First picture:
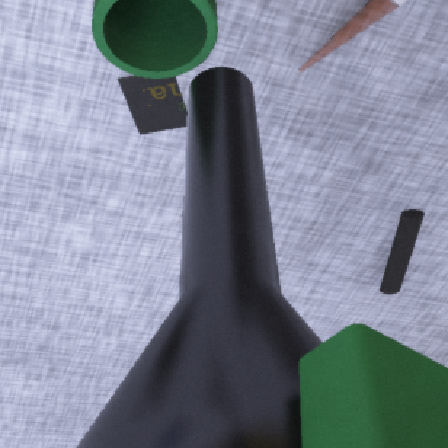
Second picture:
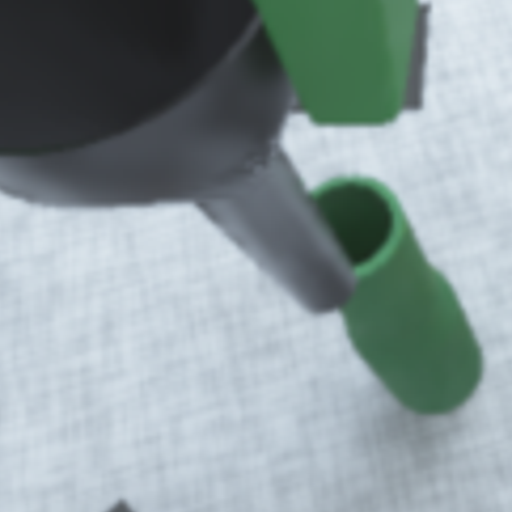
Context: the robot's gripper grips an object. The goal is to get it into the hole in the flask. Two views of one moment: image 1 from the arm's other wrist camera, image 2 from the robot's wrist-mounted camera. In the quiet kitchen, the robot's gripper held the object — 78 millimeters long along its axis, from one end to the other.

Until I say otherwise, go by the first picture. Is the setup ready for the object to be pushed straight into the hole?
No. Shift the object 11 mm left and 8 mm closer to the camera. Then push it straight in.
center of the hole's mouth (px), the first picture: [155, 32]
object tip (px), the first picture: [220, 91]
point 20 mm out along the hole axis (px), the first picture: [153, 111]
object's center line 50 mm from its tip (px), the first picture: [232, 343]
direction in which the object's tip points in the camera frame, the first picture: [-0.08, -0.71, 0.70]
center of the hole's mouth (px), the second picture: [345, 225]
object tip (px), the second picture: [324, 283]
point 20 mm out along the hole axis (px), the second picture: [312, 173]
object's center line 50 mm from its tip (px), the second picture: [202, 128]
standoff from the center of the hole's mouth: 6 mm
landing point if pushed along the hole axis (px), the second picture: [334, 296]
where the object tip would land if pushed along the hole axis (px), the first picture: [219, 69]
